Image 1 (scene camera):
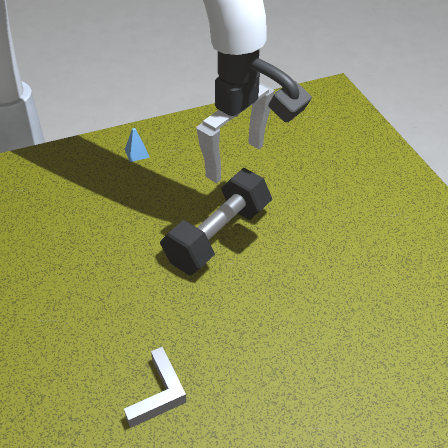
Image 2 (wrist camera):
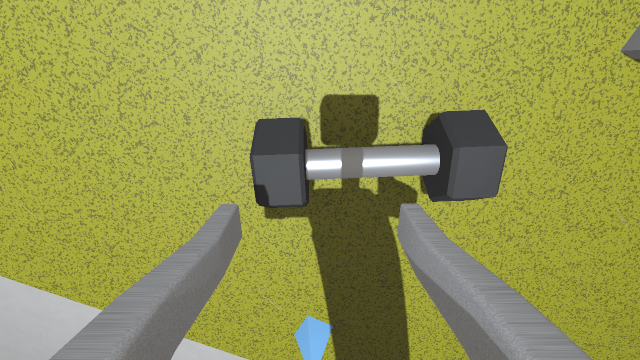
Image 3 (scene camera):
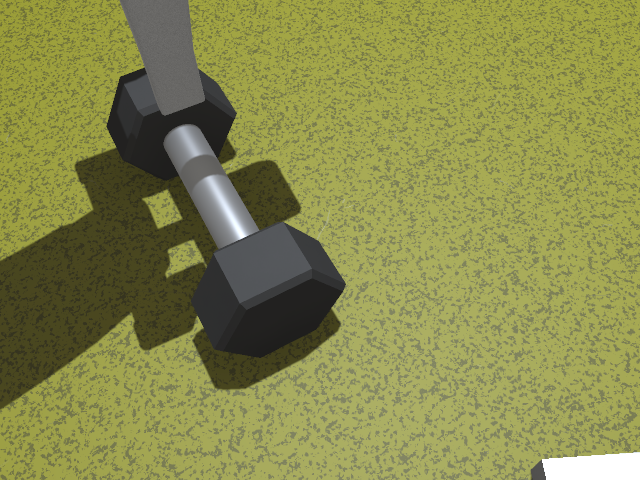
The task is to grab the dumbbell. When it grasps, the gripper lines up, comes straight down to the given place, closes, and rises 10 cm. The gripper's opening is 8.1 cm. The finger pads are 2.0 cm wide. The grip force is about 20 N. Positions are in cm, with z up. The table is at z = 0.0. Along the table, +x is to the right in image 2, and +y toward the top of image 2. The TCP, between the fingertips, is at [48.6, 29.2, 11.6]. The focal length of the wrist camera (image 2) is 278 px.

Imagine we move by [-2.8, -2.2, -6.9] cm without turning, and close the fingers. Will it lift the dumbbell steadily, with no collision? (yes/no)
no

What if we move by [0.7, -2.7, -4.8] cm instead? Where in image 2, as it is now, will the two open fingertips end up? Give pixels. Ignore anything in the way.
[273, 219] and [387, 219]

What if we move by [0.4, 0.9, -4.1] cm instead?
[262, 176] and [389, 175]

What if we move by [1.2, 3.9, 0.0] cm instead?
[258, 148] and [434, 147]

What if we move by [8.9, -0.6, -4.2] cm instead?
[393, 196] and [515, 196]
